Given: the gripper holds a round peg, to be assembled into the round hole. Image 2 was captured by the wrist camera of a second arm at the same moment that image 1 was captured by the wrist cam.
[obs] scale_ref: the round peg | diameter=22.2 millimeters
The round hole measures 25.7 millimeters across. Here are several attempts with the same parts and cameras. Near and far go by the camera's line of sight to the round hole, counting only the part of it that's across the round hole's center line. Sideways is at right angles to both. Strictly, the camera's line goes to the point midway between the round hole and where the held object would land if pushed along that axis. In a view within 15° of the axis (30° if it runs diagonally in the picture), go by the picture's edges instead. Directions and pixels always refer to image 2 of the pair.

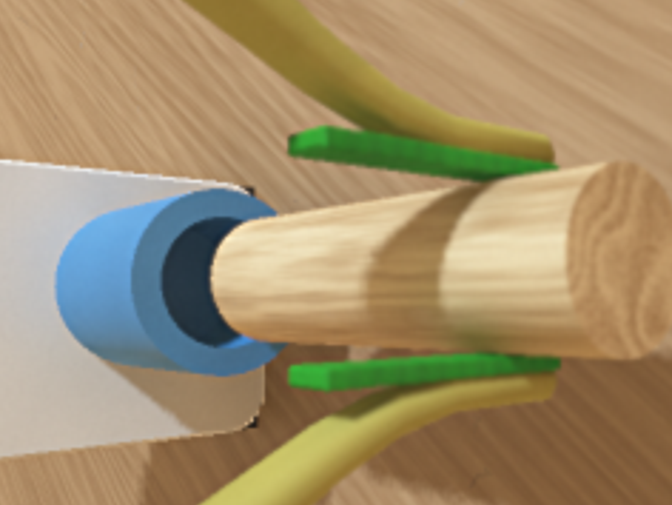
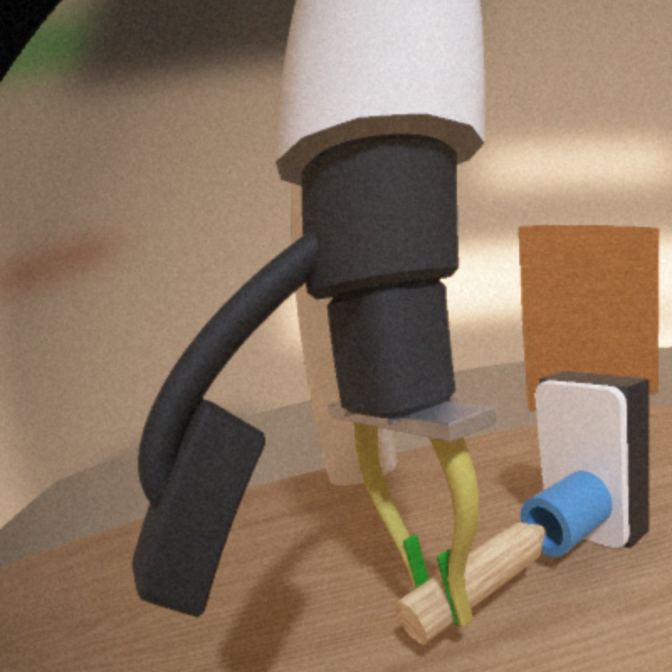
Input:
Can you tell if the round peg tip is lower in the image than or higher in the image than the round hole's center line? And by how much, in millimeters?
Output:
0 mm
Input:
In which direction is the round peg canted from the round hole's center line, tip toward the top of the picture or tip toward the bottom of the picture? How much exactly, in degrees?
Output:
0°

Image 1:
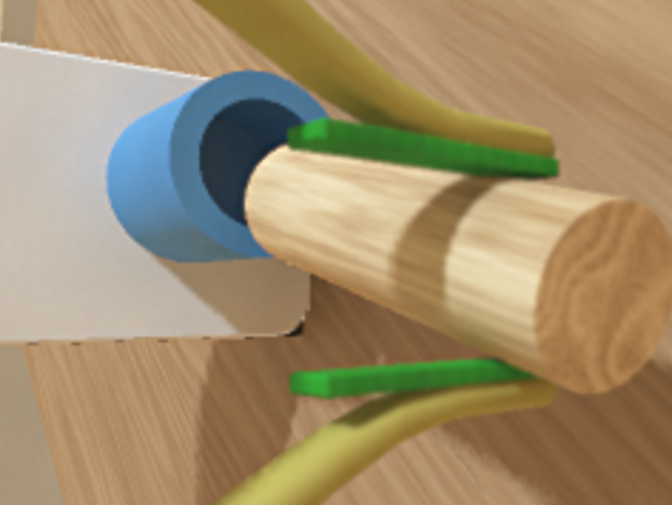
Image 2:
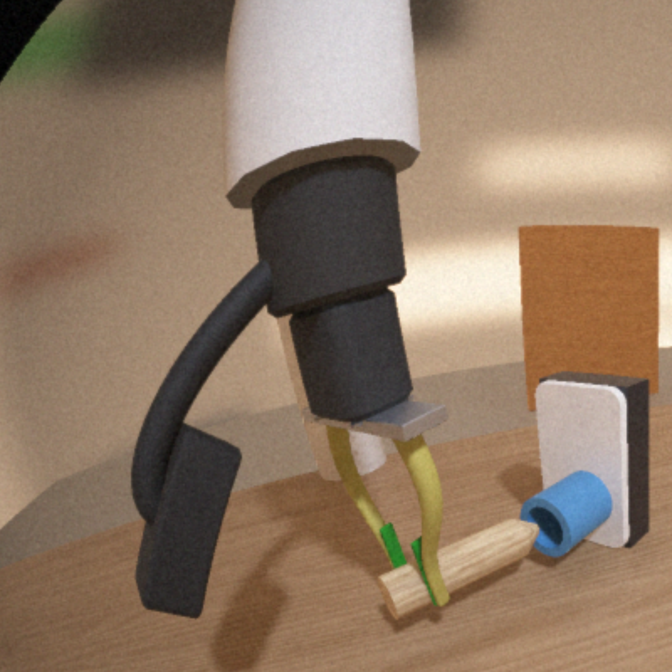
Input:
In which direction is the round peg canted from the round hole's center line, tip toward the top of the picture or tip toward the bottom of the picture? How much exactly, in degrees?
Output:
8° down

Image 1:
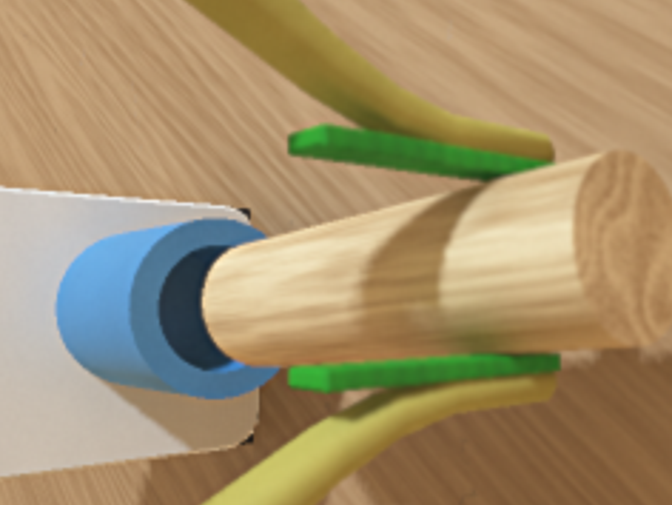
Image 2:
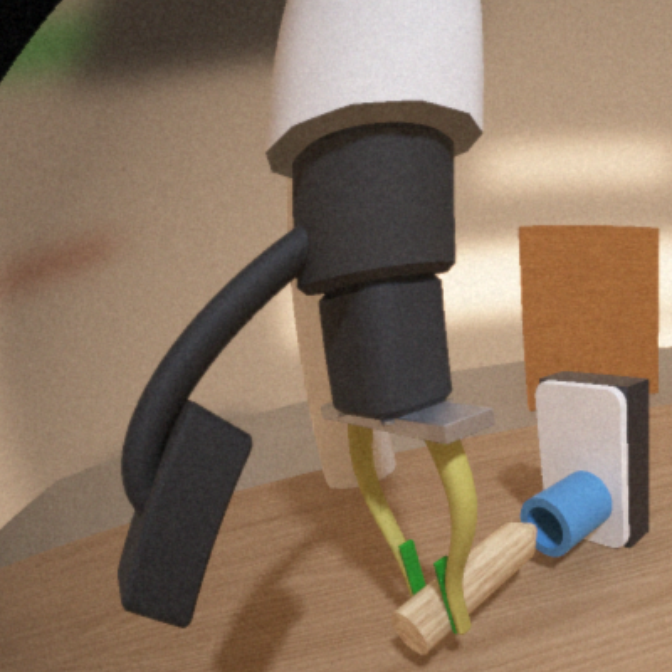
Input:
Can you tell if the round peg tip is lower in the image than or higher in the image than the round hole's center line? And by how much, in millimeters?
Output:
3 mm higher
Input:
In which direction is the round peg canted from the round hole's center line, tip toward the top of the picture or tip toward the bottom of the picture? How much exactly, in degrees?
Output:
4° up

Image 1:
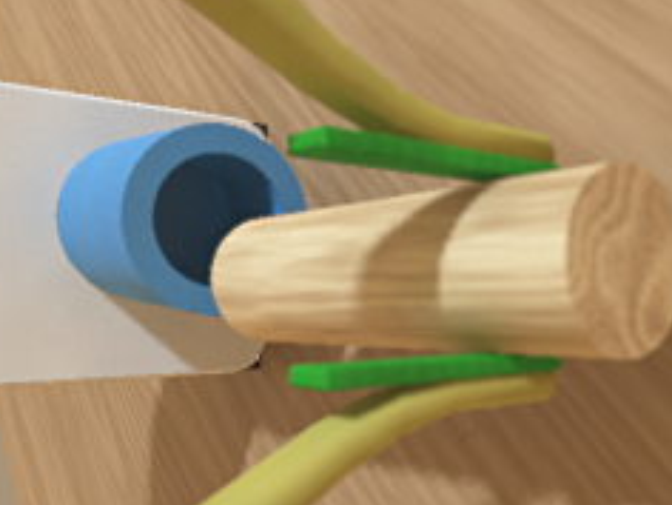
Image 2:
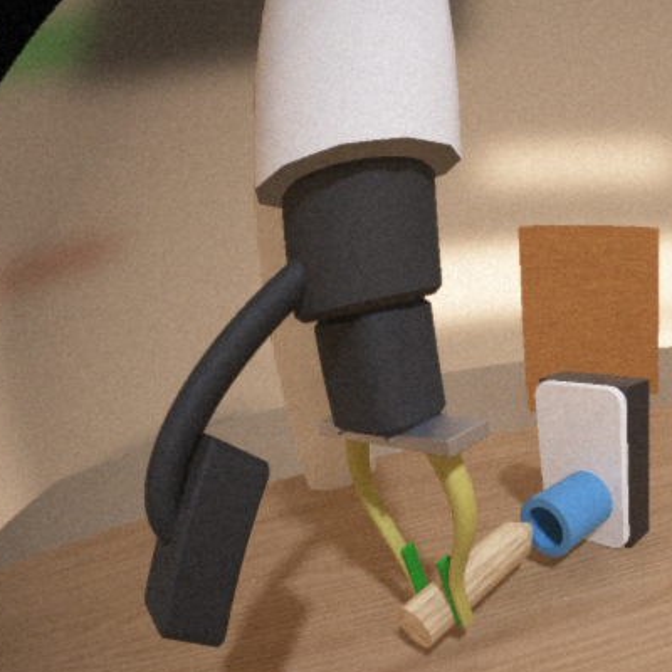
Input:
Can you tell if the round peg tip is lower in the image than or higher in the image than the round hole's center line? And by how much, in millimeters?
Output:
5 mm higher
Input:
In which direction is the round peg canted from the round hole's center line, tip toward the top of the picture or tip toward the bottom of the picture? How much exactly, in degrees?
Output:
5° up
